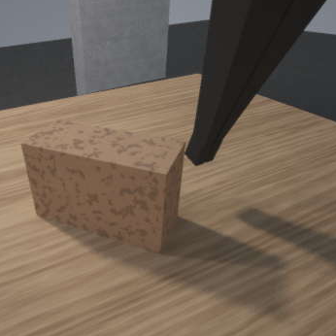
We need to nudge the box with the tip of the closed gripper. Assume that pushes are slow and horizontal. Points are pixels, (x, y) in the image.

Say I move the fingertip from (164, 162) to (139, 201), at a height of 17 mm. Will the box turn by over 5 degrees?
Yes

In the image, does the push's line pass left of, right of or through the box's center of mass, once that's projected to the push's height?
Right of it

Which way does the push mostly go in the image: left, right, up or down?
down
